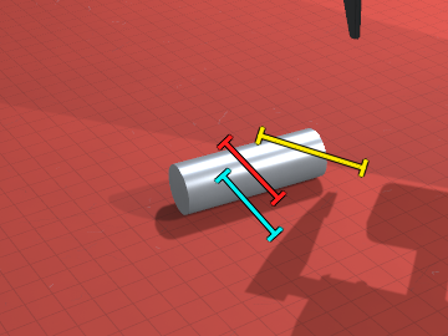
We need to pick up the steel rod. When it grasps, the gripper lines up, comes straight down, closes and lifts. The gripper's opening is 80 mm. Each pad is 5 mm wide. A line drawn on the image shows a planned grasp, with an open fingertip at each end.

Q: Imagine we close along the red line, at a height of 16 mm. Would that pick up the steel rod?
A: Yes.
